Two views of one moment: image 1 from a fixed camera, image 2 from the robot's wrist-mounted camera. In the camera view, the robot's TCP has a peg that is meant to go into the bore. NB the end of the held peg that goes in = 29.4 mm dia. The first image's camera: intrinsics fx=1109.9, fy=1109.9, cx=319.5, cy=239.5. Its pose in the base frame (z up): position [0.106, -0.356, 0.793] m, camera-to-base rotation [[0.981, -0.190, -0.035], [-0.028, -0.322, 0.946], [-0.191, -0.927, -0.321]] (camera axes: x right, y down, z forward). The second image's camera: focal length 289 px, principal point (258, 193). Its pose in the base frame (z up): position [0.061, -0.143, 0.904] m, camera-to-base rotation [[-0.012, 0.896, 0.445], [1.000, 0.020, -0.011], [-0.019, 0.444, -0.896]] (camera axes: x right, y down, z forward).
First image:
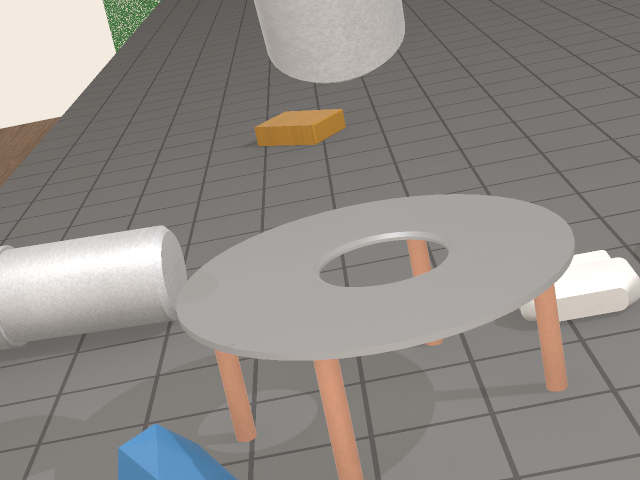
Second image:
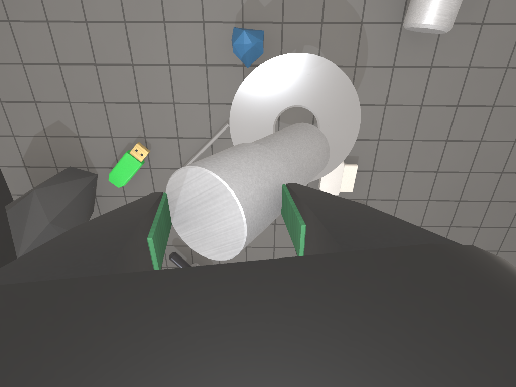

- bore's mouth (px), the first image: (382, 257)
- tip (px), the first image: (337, 43)
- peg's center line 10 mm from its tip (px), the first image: (329, 4)
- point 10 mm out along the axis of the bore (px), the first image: (374, 216)
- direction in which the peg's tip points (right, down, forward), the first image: [0.17, 0.65, 0.74]
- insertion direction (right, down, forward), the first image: [0.19, 0.93, 0.32]
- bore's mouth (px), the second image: (296, 129)
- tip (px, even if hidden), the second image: (304, 149)
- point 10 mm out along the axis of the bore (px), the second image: (297, 133)
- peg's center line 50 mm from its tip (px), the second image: (256, 180)
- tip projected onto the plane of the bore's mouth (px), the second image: (295, 127)
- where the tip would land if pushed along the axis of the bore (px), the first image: (378, 260)

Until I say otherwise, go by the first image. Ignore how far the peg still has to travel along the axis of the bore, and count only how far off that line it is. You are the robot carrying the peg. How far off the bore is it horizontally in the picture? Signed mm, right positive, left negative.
-1 mm

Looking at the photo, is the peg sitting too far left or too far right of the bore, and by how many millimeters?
Too far left, 1 mm

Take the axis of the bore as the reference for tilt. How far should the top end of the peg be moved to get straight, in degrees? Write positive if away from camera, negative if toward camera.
+29°

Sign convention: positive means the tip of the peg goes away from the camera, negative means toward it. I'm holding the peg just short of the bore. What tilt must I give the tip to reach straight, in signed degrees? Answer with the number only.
-29

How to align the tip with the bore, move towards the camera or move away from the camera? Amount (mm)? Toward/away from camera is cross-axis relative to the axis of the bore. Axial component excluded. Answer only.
away, 1 mm
